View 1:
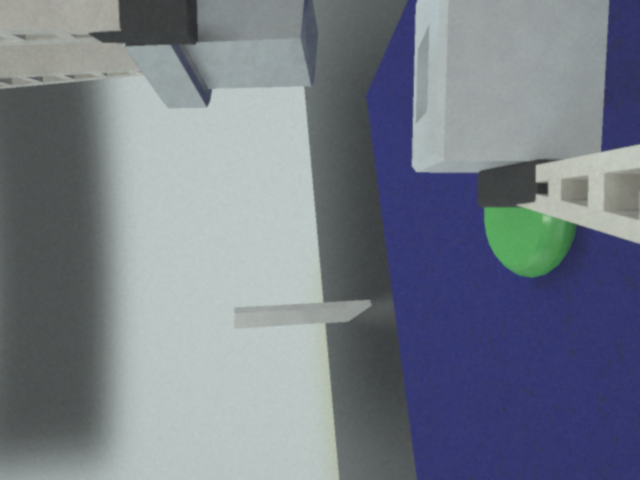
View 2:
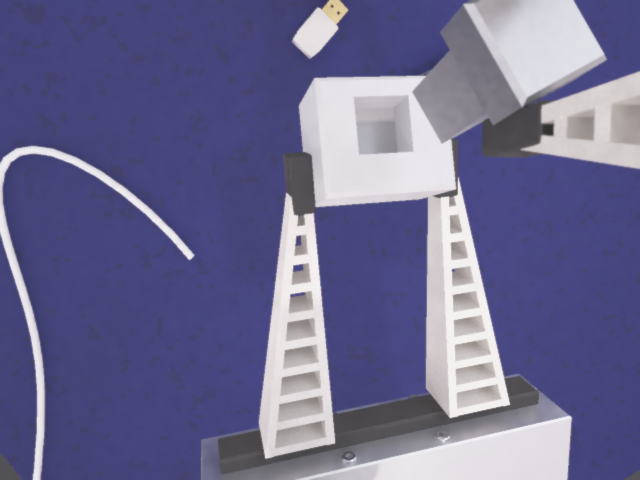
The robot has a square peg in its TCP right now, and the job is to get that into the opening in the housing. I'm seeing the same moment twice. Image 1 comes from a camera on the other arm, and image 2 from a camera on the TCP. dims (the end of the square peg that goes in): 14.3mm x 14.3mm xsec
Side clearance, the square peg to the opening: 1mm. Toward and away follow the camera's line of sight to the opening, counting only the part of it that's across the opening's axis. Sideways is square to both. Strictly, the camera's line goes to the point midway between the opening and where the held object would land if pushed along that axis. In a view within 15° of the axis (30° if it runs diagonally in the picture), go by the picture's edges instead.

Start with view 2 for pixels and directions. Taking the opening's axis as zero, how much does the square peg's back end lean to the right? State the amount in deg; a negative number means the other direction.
-1
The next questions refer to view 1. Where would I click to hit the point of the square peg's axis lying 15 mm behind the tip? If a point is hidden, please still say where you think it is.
[241, 37]
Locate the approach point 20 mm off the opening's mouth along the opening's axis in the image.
[325, 78]
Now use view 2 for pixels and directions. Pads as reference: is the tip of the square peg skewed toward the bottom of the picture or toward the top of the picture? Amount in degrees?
10° down
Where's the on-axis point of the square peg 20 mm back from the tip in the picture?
[494, 68]
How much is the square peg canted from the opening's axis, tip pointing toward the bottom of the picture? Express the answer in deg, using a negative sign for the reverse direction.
5
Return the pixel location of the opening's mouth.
[384, 124]
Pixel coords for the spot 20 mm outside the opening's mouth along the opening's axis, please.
[411, 102]
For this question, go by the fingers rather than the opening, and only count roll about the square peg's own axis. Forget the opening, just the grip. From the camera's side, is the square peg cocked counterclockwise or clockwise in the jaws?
counterclockwise
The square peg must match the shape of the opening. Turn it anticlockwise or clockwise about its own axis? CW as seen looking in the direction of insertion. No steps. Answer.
Clockwise
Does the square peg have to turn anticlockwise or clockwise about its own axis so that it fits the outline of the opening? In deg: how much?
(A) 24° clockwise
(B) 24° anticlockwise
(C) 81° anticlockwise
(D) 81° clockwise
A
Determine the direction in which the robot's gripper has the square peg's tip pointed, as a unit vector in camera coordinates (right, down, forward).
[-0.20, 0.12, 0.97]
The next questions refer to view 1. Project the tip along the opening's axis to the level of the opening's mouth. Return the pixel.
[424, 33]
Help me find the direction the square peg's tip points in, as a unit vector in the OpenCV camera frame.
[0.99, 0.02, -0.14]
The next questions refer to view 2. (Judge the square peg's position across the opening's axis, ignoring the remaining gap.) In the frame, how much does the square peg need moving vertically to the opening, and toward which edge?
1 mm, toward the top edge
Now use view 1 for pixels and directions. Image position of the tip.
[312, 34]
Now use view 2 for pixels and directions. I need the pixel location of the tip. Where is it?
[449, 106]
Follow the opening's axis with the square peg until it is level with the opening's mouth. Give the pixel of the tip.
[412, 129]
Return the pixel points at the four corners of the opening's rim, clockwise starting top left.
[353, 96], [408, 95], [413, 151], [359, 154]
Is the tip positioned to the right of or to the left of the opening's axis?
Right
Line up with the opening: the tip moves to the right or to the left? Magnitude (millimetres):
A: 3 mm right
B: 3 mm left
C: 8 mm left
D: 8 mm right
C
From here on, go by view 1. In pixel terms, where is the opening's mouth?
[421, 78]
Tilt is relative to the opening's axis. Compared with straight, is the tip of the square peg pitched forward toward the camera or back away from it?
The tip is pitched forward toward the camera.
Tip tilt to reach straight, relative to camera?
5° away from the camera.
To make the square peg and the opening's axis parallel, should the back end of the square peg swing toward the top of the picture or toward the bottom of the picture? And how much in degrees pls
1° up
